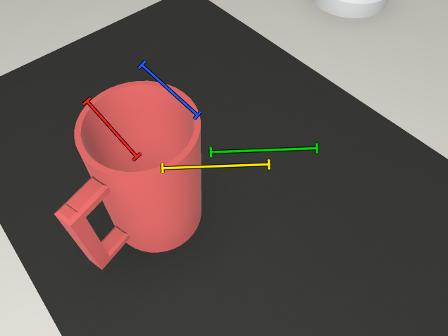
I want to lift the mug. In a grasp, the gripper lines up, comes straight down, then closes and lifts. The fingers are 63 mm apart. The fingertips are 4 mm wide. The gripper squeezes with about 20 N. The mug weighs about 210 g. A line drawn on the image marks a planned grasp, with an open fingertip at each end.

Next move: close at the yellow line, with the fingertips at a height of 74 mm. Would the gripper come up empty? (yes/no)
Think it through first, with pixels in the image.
Open fingertips: (162, 168) and (268, 164)
Way in: clear.
The fingers overlap it by 27 mm from their tips.
Width at the pads: 6 mm
Once gripped, the pads press on it head-on.
Weight: about 210 g
Center of mass: (144, 186), 35 mm horizontally from the middle of where it's gripped
The pads can hold that.
Answer: no
